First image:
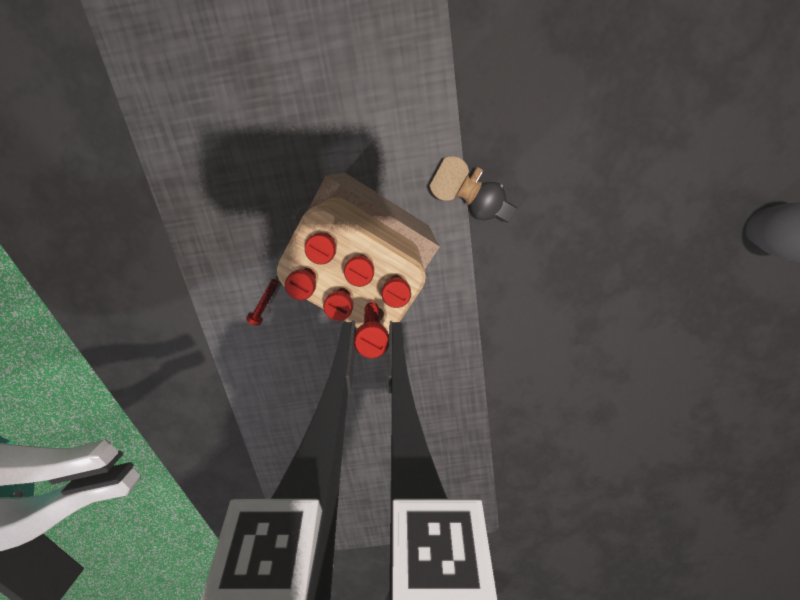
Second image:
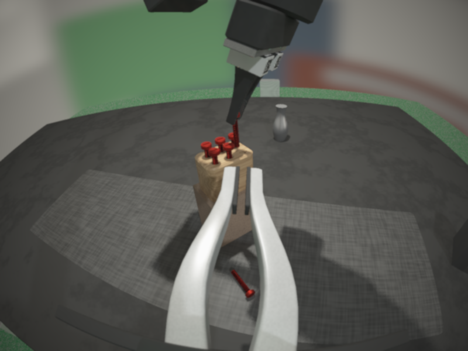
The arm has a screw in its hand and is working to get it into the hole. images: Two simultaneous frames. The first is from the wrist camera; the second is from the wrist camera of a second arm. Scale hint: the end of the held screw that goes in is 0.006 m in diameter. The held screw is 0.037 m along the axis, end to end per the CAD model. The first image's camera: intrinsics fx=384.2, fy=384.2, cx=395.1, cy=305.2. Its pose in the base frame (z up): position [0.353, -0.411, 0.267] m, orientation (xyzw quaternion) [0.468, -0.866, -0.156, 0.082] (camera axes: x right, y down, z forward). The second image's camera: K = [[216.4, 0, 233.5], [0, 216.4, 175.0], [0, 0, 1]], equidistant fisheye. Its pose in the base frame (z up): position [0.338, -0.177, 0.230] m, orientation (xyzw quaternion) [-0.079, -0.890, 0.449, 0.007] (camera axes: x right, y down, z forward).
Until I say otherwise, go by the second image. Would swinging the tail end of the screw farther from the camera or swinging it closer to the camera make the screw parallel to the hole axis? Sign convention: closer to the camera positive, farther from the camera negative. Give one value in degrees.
5
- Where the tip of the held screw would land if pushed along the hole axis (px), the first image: (372,303)
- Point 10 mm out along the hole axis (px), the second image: (242,143)
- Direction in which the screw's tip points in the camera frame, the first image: [-0.06, -0.29, 0.96]
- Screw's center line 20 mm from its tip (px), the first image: (371,324)
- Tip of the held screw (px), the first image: (371,308)
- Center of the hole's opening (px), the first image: (376,315)
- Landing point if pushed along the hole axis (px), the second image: (237,151)
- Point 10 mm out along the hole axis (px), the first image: (375,324)
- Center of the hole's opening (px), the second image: (242,151)
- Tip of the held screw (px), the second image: (237,146)
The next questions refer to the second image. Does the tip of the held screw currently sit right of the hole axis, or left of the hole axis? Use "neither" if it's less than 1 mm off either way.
Left
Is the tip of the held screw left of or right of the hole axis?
Left
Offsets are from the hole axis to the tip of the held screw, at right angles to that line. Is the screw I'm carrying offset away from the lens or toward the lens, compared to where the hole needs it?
It's offset away from the lens.
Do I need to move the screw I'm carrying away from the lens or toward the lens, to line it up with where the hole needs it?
I need to move it toward the lens.
